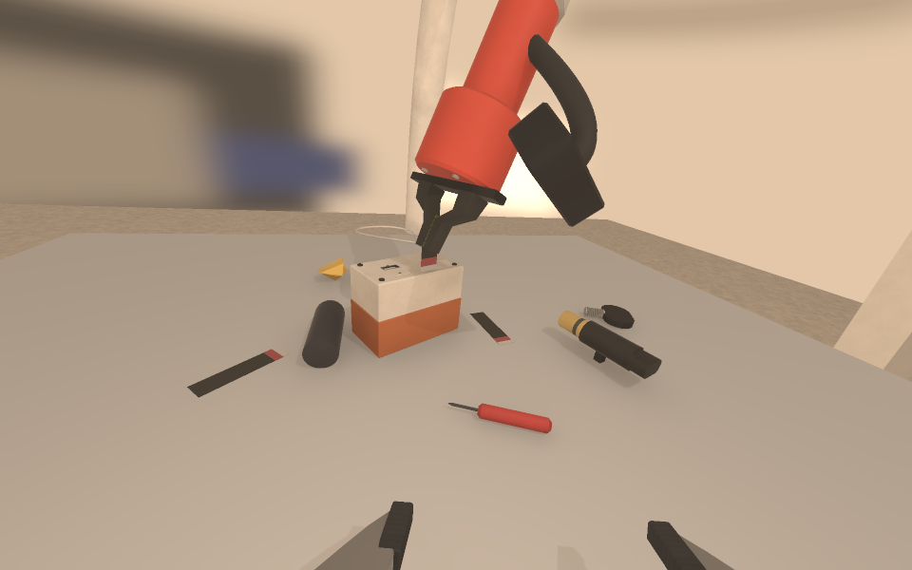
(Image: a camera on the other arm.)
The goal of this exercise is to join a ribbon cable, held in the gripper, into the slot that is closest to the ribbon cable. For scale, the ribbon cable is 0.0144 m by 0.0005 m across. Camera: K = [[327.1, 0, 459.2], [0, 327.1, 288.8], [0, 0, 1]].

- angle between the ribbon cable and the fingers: 25°
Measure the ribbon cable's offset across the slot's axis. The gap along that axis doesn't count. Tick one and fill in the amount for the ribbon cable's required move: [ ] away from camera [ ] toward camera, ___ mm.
Away from camera, 4.6 mm
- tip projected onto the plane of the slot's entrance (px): (428, 270)
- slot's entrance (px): (432, 268)
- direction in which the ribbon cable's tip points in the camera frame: [-0.09, 0.91, 0.41]
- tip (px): (428, 270)
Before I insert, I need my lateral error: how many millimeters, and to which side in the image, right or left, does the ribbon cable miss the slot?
3.3 mm, left
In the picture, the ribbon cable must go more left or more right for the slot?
More right
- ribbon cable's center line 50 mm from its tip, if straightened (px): (432, 203)
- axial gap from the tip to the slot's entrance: 0.2 mm
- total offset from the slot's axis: 5.7 mm
